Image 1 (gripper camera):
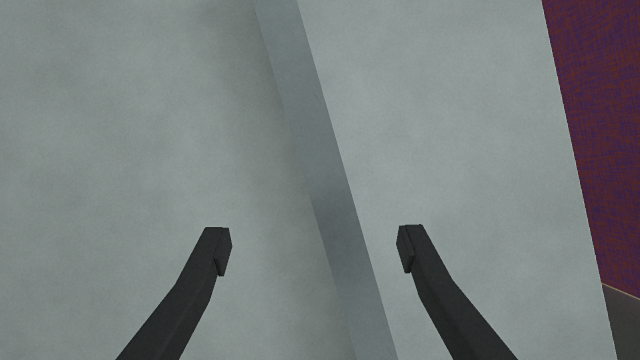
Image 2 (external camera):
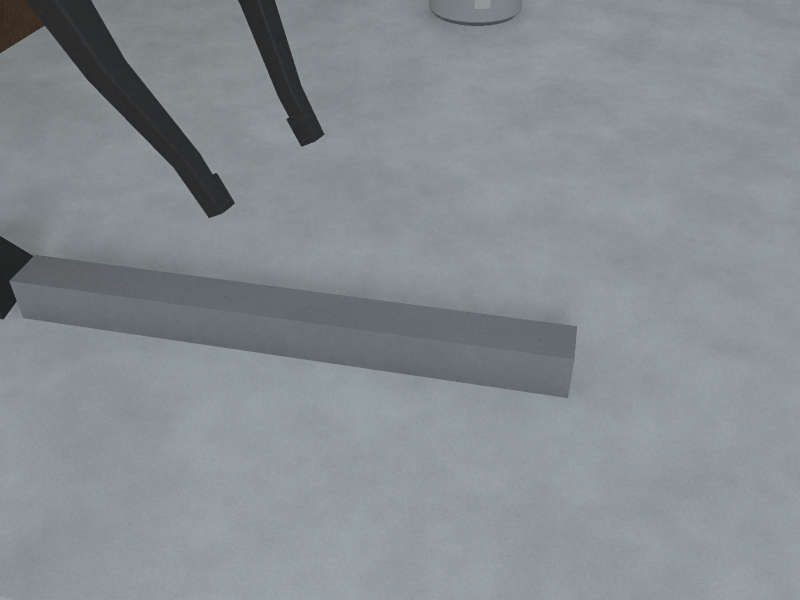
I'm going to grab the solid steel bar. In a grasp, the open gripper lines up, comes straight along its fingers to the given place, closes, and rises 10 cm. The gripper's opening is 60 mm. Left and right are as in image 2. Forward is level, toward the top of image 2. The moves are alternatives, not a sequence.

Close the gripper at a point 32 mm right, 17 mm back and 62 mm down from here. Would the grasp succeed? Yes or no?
No

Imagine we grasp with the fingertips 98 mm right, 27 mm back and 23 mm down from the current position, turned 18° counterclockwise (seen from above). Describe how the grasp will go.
The fingers miss it, and close on air.

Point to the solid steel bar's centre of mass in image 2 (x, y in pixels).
(284, 322)

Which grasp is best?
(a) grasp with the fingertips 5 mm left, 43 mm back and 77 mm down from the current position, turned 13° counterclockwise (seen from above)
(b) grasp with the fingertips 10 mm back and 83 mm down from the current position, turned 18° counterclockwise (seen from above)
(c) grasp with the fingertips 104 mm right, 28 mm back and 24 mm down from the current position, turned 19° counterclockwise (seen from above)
(b)
